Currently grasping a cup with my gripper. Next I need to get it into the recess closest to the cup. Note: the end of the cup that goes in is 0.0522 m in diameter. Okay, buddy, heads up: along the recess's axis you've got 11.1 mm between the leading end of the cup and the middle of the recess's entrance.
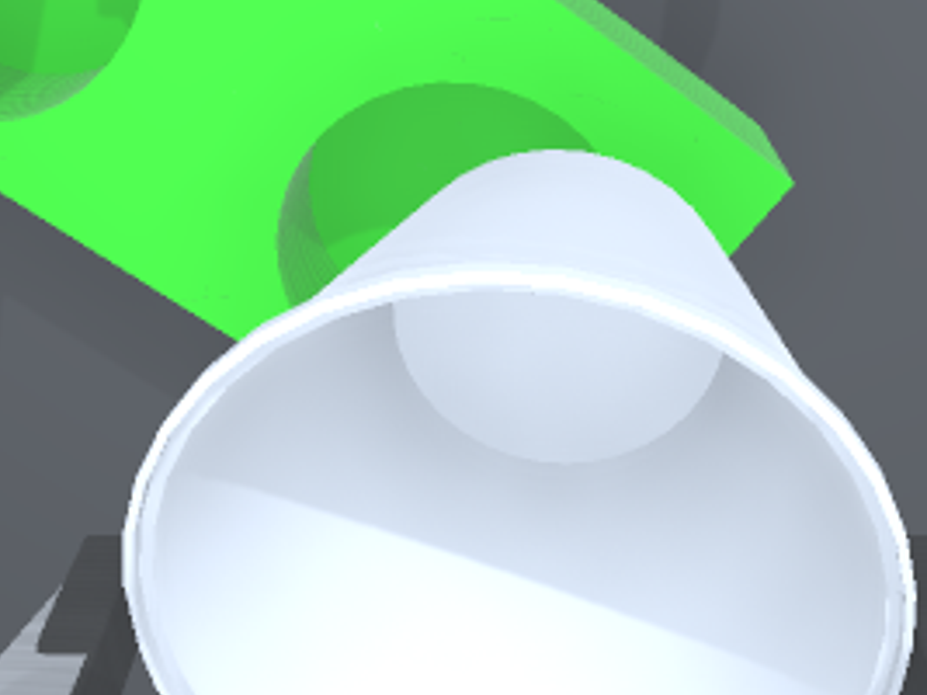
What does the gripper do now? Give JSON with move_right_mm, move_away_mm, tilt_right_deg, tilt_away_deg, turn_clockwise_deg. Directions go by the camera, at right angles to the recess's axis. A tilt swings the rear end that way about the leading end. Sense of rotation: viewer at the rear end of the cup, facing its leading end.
{"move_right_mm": -16.9, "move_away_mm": -4.1, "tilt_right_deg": 4, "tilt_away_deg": 0, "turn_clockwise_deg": 0}

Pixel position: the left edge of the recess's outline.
(276, 246)

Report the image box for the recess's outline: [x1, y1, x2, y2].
[277, 82, 631, 410]

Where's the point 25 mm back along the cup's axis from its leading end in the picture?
(547, 397)

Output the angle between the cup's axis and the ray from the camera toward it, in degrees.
25

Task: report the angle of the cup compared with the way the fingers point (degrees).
6

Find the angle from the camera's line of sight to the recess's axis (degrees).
23

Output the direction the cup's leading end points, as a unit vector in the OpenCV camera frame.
[0.10, -0.53, 0.84]

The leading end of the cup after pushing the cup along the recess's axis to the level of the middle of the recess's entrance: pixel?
(558, 286)

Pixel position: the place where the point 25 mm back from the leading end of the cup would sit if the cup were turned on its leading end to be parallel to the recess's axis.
(562, 398)

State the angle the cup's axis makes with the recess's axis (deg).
4
